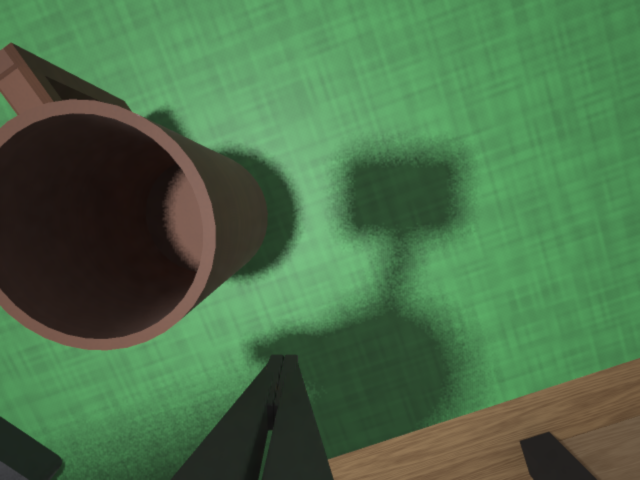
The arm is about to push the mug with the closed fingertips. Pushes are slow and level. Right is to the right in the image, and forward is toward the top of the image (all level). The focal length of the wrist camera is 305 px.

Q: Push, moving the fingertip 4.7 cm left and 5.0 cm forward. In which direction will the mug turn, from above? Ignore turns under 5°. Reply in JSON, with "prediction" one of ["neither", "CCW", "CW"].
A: {"prediction": "CW"}

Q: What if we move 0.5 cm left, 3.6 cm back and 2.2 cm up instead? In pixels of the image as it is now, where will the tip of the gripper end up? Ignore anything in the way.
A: (268, 466)
